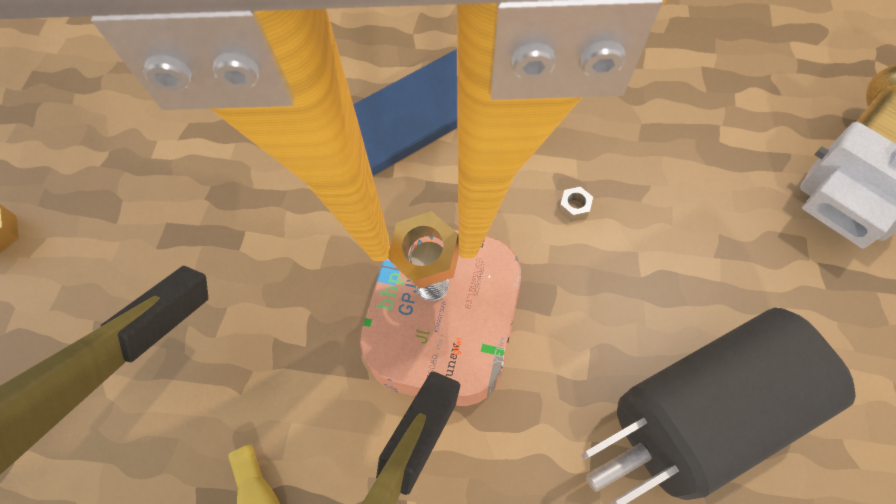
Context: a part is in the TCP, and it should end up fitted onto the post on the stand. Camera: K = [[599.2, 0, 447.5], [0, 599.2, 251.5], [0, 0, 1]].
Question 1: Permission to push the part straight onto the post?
Not yet. Swing the part's tail end 7 deg right and 8 deg away from the camera, pivoting on its lower end. Then push it straight on.
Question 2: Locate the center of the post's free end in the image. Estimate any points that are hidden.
(428, 257)
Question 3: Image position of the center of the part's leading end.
(427, 255)
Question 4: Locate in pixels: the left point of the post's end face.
(410, 259)
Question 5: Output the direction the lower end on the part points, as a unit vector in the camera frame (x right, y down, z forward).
[0.13, 0.28, 0.95]
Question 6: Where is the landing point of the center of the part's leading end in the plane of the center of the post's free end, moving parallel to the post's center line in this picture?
(428, 257)
